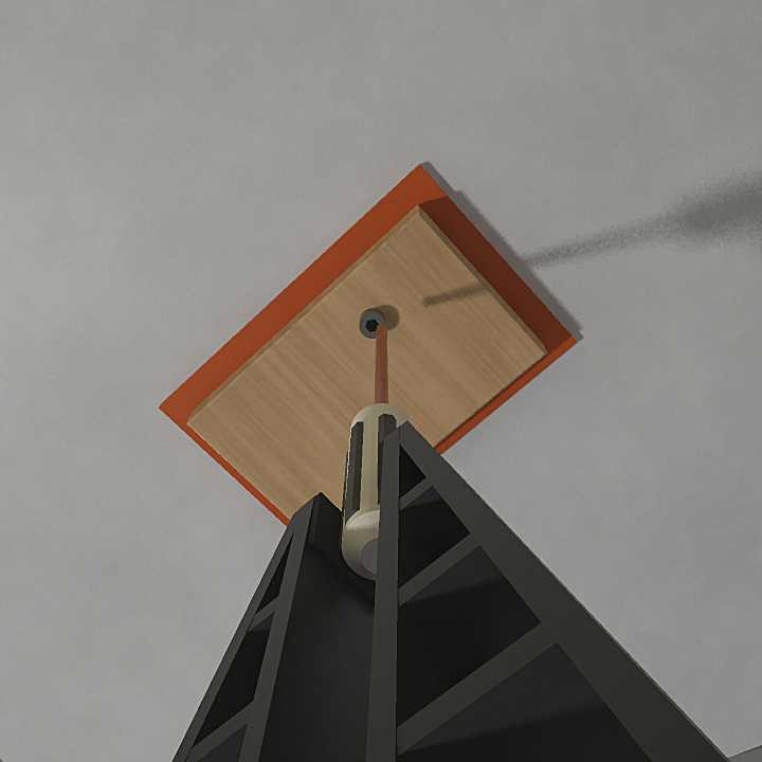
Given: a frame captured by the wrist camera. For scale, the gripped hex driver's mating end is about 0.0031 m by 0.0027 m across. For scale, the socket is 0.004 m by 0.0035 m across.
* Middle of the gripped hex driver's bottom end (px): [381, 329]
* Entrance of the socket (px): [372, 325]
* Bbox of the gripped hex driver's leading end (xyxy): [376, 324, 386, 334]
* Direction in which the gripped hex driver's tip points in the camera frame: [0.00, -0.34, 0.94]
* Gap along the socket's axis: 10.8 mm
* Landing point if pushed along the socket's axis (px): [381, 318]
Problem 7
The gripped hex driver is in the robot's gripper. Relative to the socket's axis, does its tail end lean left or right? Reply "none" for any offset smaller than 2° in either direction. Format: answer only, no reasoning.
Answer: none
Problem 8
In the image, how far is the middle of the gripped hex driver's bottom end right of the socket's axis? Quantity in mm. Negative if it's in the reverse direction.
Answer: 2.5
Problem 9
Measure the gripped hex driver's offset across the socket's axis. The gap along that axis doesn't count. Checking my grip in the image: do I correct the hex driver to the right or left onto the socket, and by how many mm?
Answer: Left, 2.5 mm
